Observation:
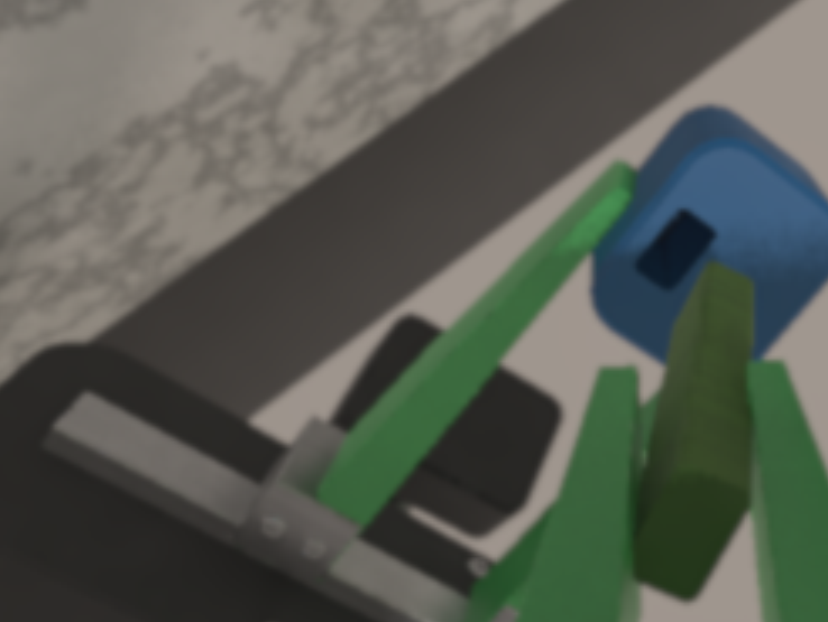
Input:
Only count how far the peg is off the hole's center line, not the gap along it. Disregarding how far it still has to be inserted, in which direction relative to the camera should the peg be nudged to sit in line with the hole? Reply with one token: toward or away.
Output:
toward
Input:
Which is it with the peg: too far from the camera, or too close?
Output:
Too far from the camera, 3.4 mm.
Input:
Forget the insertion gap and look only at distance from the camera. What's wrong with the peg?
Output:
Too far from the camera.
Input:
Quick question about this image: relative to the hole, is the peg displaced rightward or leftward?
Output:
It's displaced rightward.
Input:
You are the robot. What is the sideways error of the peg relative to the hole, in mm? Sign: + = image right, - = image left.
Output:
+3.3 mm
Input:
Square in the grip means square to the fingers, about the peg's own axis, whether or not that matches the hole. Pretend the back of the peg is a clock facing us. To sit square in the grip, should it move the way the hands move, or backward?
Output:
It should move backward, 28°.
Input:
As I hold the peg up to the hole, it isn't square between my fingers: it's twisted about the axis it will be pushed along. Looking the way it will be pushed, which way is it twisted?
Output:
Clockwise
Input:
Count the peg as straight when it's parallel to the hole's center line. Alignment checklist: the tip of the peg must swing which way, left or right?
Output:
left
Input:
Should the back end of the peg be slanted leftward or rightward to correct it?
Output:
It should be slanted rightward.
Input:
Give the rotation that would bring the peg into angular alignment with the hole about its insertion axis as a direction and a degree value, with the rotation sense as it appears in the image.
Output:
clockwise 12 deg
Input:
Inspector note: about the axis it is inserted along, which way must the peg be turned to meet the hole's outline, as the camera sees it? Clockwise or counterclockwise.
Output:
clockwise
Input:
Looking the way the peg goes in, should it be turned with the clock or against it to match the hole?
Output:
With it
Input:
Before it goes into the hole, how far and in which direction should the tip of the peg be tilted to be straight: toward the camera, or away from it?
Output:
4° toward the camera
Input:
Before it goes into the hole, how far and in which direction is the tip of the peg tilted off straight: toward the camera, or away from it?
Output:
4° away from the camera
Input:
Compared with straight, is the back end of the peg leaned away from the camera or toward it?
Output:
Toward the camera
